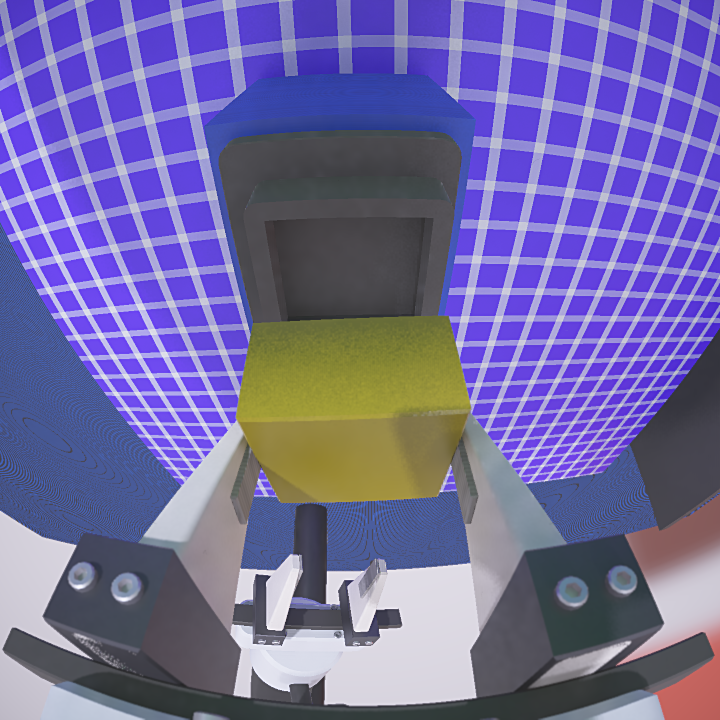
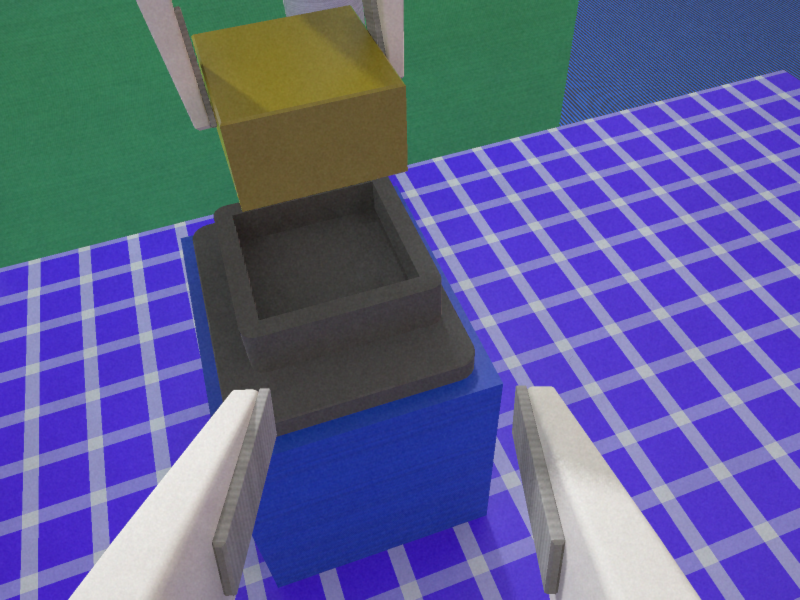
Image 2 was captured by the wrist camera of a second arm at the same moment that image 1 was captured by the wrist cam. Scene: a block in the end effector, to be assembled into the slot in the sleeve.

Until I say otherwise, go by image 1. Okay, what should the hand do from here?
It's lined up and straight, so guide it straight in.
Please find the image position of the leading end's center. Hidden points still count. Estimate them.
[353, 377]
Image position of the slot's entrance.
[350, 284]
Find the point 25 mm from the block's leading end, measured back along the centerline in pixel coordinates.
[356, 457]
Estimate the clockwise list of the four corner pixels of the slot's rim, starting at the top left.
[264, 221], [433, 217], [418, 336], [284, 338]
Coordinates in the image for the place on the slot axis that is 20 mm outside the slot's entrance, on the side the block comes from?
[350, 323]
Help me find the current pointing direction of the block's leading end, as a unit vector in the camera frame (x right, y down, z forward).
[-0.03, -0.76, 0.65]
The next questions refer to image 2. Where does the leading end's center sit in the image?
[306, 145]
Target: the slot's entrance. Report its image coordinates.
[321, 244]
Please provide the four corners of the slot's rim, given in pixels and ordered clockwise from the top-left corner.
[232, 215], [372, 181], [419, 276], [258, 320]
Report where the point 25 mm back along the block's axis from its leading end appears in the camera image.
[293, 68]
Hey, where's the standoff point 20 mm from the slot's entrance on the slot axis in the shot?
[313, 199]
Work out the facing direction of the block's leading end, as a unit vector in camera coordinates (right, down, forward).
[0.03, 0.66, 0.75]
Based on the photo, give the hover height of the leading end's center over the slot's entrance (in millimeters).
41.2 mm
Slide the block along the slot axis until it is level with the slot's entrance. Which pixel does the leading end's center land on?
[323, 245]
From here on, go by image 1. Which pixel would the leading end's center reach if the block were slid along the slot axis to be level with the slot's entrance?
[352, 286]
